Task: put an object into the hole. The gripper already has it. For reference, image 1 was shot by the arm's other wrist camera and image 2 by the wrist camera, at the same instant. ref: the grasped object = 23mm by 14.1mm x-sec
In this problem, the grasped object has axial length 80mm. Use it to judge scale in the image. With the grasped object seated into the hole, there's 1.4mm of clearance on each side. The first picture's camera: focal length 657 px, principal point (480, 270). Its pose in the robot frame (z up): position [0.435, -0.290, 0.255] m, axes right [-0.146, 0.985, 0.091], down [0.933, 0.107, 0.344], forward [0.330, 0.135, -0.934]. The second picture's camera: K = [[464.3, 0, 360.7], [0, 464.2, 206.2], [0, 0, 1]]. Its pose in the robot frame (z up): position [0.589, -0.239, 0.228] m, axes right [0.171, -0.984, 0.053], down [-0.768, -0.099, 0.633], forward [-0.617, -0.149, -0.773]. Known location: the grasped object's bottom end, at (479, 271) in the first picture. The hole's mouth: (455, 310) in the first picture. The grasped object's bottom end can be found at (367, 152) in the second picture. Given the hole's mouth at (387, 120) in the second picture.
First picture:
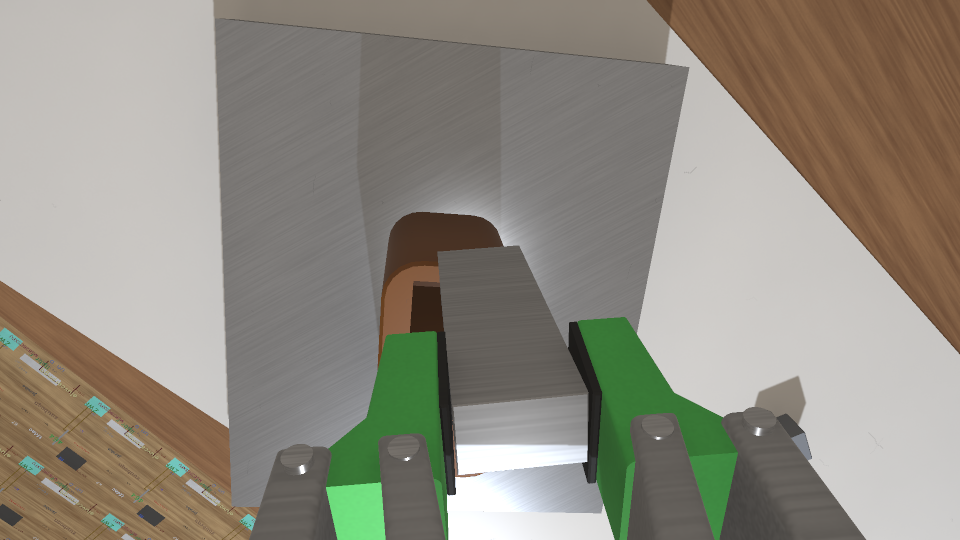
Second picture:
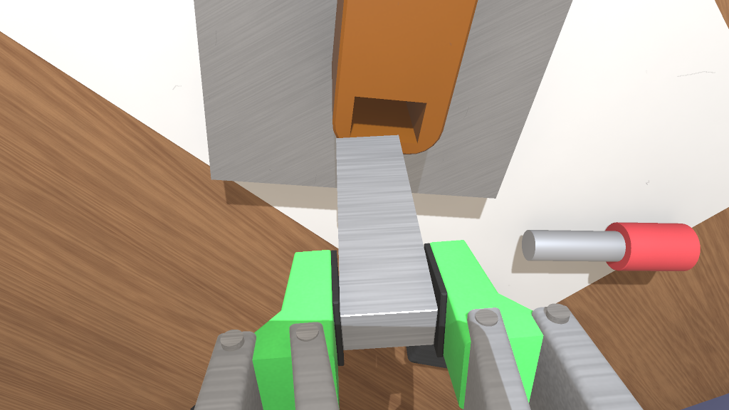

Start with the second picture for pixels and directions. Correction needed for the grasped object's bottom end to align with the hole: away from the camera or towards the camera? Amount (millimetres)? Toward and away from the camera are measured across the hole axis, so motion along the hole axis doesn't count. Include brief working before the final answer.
The second picture: tip at (367, 152), hole at (387, 120)
The first picture: tip at (479, 271), hole at (455, 310)
Let g be the gap along the axis, d the offset away from the second picture's camera, and s the offset to the right in the second picture
s ≈ -9.0 mm
In the second picture it looks 9.9 mm out along the axis: 0.49 g + 0.87 d + 0.05 s = 9.9
In the first picture it looks -9.9 mm out along the axis: 0.41 g - 0.91 d + 0.06 s = -9.9
Solving: g = 1.6 mm, d = 11.0 mm
Final answer: towards, 11.0 mm
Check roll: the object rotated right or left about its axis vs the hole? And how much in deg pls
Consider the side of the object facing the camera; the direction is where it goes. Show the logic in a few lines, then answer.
Across its tip, its midline runs from (337, 154) to (398, 150)
Matched to the hole, that would run from (337, 150) to (397, 154)
So it's rolled about 9° left
Final answer: left, 9 degrees
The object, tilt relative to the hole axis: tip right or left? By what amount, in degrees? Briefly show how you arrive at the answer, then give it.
Tip at (367, 152)
50 mm back along its center line: (378, 244)
If it were straight, that would be at (378, 244)
The difference has a component of 0.0 px left
At about 3.4 px/mm, that's 0.0 / 3.4 = 0.0 mm
Its back end leans asin(0.0 / 50) = 0° that way
Final answer: 0 degrees
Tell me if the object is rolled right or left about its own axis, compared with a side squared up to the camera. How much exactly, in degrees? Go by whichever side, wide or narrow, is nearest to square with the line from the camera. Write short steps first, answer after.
Across its tip, its midline runs from (337, 154) to (398, 150)
Square to the camera, that would run from (337, 156) to (398, 148)
So it's rolled about 5° right
Final answer: right, 5 degrees
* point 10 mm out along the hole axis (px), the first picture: (457, 324)
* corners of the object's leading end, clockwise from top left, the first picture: (437, 251), (518, 245), (520, 291), (441, 297)
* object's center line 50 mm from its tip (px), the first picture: (500, 352)
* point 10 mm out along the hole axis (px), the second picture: (390, 135)
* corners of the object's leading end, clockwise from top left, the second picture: (336, 137), (398, 134), (397, 166), (338, 169)
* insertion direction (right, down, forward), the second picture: [-0.05, -0.63, 0.77]
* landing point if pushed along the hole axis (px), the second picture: (367, 150)
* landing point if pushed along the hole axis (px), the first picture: (479, 269)
